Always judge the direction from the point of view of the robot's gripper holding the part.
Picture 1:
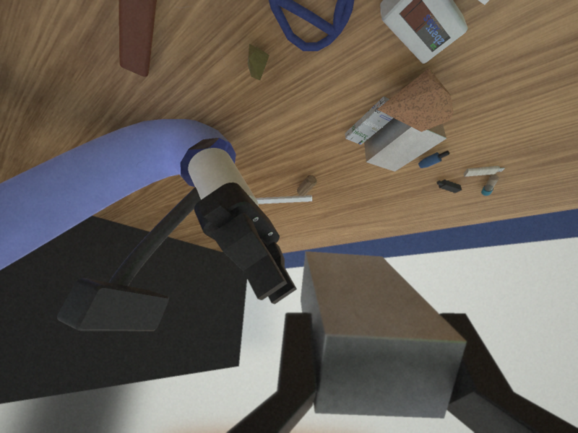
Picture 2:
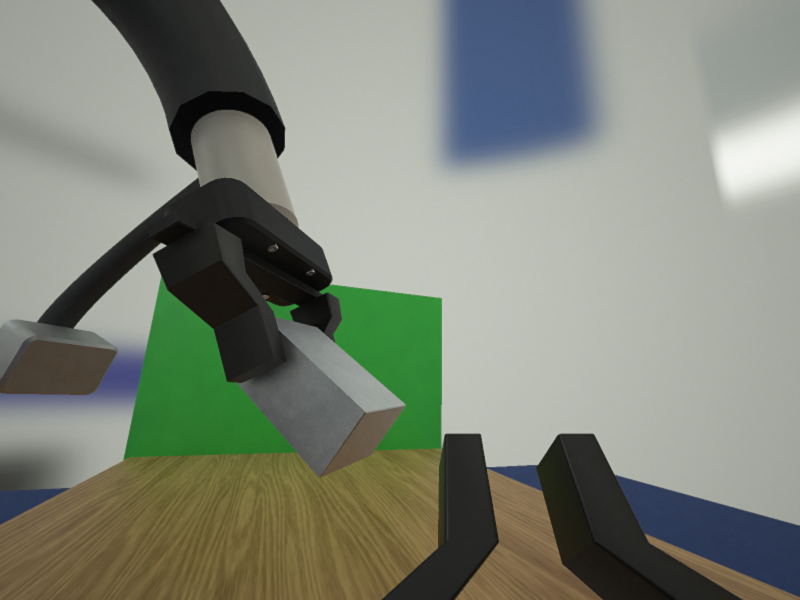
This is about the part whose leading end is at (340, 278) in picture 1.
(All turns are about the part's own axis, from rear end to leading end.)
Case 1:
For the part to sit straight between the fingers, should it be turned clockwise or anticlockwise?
anticlockwise

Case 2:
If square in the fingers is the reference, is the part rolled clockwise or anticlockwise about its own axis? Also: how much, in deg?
5 degrees clockwise
